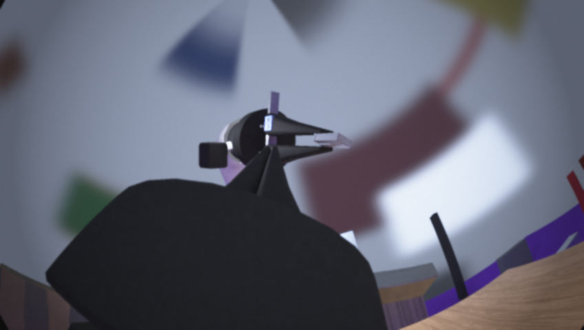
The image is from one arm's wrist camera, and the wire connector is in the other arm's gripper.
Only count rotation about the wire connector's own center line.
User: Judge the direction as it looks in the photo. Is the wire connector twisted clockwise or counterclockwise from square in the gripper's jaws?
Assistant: clockwise
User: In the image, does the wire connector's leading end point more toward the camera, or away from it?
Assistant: toward
